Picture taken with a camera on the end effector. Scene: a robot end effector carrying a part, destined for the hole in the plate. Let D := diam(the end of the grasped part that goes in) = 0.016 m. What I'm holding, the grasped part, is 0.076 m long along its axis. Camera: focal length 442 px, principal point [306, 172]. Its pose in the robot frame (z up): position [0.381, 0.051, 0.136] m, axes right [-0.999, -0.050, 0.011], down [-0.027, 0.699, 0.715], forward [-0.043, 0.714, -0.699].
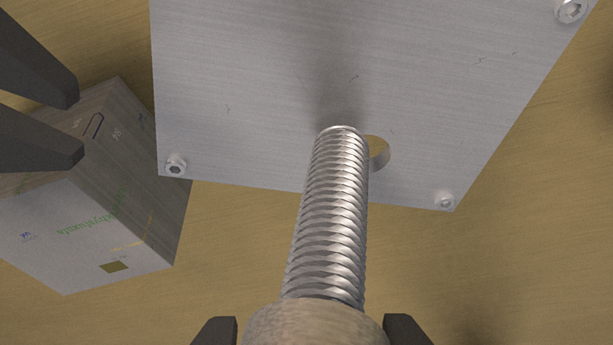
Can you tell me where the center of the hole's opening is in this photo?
[363, 155]
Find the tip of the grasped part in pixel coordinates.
[341, 148]
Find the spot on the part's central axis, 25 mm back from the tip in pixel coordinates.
[333, 206]
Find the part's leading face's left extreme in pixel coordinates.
[315, 149]
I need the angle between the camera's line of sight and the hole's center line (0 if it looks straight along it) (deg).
44
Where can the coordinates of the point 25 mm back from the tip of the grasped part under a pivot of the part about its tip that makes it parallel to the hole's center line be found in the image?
[348, 218]
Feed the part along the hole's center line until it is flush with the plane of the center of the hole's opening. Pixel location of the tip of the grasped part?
[340, 136]
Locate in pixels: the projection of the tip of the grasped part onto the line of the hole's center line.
[365, 167]
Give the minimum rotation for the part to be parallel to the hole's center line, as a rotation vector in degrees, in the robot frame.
[-9, -9, 0]
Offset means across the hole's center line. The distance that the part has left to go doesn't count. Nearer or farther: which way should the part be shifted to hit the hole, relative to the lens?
Farther
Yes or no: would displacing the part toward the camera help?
No
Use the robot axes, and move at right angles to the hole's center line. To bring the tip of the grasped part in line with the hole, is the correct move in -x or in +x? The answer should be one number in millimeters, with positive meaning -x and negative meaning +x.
8
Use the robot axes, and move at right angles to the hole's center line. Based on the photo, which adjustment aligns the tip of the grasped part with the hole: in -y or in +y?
+y
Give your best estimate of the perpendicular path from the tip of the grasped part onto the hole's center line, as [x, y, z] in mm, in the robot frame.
[-7.7, 7.2, 0.0]
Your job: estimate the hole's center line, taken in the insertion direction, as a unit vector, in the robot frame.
[0.00, 0.00, -1.00]
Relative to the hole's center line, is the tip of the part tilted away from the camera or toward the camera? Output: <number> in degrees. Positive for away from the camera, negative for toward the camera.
10
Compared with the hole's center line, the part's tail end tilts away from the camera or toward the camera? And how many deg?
10° toward
